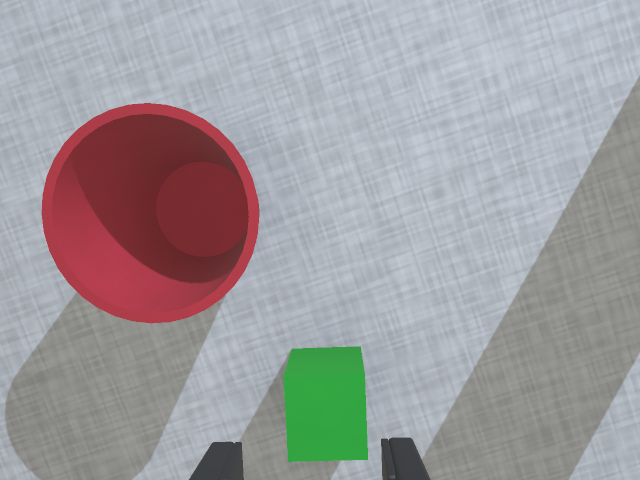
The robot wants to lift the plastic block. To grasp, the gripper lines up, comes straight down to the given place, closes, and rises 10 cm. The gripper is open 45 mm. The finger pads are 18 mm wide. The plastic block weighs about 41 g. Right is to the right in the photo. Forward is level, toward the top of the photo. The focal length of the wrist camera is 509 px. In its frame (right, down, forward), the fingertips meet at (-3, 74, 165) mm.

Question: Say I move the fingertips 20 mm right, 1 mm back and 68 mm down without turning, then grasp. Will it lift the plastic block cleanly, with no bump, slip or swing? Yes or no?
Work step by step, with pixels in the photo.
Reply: Open fingertips: (314, 391) and (413, 388)
Their height above the table: 13 mm
Way in: a finger hits the plastic block at (312, 433).
Answer: No

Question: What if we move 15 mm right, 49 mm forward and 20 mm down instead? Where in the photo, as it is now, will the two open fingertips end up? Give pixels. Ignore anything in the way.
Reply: (294, 308) and (421, 303)

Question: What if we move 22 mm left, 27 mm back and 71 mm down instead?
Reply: (225, 442) and (321, 440)

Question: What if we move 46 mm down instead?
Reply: (263, 409) and (372, 406)

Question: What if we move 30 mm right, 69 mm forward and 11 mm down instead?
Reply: (337, 256) and (473, 250)

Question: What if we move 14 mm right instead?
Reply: (285, 469) and (424, 465)
